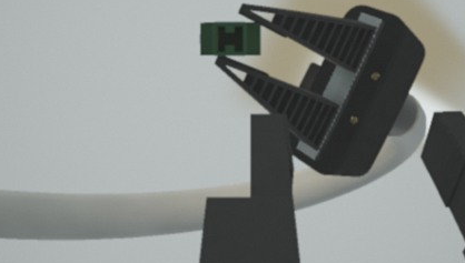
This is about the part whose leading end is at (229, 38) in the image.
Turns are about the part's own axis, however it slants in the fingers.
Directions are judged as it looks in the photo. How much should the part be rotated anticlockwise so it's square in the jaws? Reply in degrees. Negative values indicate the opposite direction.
-25
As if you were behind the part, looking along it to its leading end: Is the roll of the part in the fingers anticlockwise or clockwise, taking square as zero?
Clockwise
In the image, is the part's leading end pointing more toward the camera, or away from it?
Toward
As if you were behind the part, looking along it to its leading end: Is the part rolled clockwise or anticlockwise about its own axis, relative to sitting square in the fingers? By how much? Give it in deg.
Clockwise, 25°
